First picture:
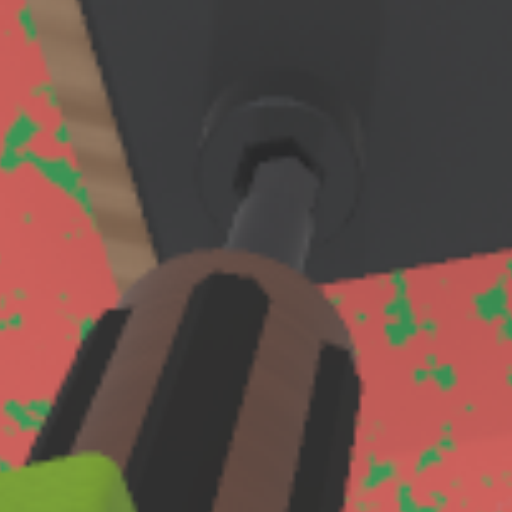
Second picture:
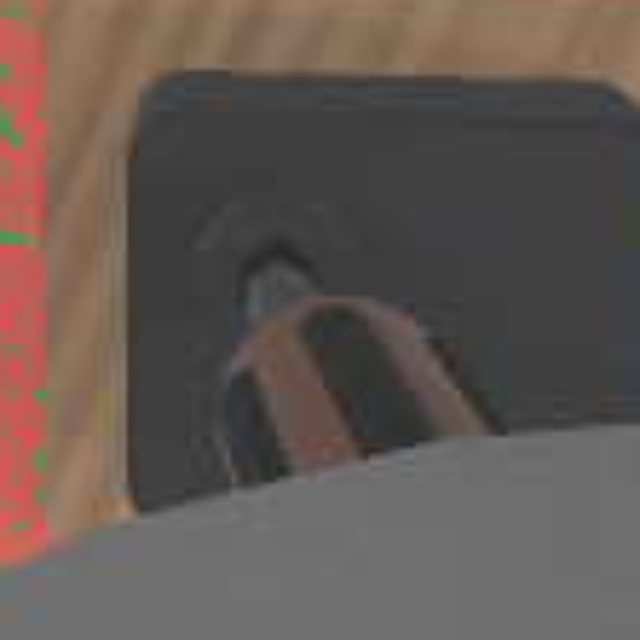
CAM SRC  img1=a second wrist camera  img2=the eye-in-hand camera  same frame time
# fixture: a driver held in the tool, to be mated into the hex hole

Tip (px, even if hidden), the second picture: (277, 293)
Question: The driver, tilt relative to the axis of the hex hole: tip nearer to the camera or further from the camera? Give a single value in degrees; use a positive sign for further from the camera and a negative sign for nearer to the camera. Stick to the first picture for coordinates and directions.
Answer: +4
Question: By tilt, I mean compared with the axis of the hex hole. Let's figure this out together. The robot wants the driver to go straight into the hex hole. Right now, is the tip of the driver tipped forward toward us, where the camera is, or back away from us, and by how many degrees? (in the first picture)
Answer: Back away from us, 4 degrees.
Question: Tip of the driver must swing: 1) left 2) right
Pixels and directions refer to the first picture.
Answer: 1
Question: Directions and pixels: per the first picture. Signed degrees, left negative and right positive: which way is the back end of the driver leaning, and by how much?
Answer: -3°
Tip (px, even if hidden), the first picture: (284, 188)
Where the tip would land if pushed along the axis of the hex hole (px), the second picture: (277, 287)
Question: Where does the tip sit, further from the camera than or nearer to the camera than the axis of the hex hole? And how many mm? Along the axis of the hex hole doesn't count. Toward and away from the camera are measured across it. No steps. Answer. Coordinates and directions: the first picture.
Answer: Nearer, 0.3 mm
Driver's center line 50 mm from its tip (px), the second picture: (350, 443)
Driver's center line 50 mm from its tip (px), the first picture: (214, 422)
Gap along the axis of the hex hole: 2.1 mm
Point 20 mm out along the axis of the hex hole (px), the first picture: (266, 276)
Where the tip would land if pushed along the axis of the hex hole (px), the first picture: (286, 179)
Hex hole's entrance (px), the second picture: (277, 281)
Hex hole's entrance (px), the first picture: (278, 180)
